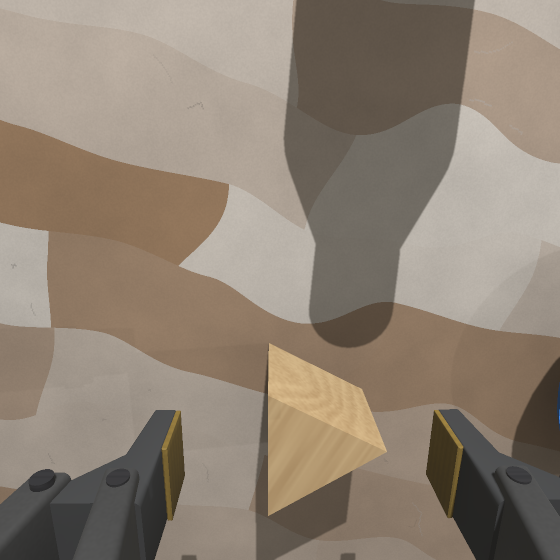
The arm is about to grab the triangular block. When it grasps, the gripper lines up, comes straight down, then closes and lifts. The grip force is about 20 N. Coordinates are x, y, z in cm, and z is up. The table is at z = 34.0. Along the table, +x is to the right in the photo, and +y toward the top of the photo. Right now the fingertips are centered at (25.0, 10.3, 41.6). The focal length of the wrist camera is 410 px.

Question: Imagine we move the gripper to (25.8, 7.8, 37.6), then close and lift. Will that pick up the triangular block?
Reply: Yes.

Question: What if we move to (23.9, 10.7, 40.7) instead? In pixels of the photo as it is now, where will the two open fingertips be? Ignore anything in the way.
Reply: (152, 410) and (383, 409)
